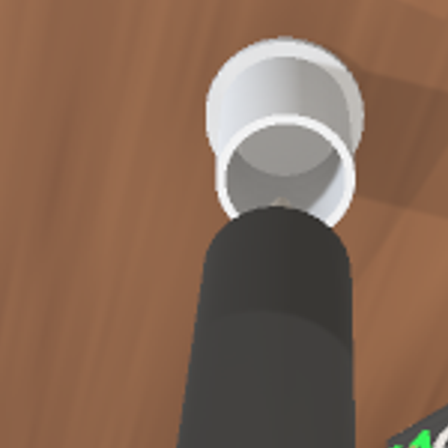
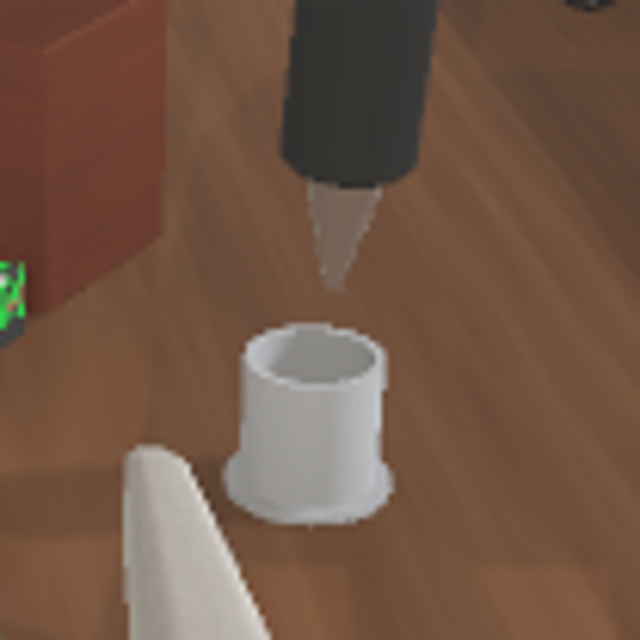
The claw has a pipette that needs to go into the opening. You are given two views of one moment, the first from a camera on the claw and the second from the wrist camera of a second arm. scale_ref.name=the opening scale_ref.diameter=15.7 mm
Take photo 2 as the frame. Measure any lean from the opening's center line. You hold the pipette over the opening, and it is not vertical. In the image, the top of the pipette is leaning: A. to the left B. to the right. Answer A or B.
B
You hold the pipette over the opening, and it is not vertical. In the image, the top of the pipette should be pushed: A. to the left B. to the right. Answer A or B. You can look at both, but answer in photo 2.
A
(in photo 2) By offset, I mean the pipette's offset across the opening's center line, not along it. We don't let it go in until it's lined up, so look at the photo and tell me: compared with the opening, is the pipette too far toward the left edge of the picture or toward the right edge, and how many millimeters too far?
Toward the right edge, 1.6 mm
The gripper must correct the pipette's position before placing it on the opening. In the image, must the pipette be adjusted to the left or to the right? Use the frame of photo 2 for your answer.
To the left
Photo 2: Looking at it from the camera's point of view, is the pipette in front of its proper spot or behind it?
front
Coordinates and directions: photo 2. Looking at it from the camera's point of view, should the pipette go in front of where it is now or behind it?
behind
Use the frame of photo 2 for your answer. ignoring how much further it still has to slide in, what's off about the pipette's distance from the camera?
it's too close
